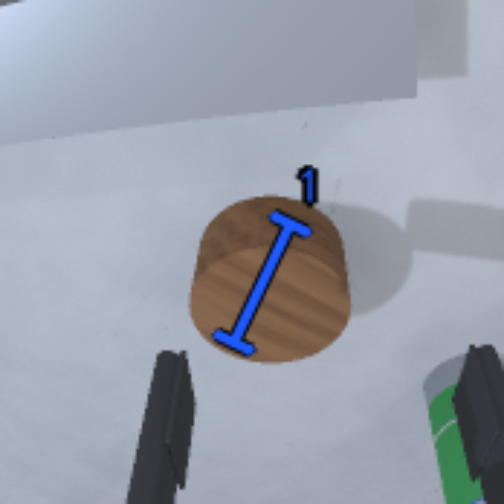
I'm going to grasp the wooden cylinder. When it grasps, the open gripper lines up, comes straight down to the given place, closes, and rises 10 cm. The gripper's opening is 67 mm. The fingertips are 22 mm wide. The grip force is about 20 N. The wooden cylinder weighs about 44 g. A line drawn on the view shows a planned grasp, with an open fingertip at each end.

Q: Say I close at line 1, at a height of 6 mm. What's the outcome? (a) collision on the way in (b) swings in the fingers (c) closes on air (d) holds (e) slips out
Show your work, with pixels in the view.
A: Open fingertips: [233, 342] and [290, 224]
Way in: a finger hits the wooden cylinder at [259, 257].
Answer: a
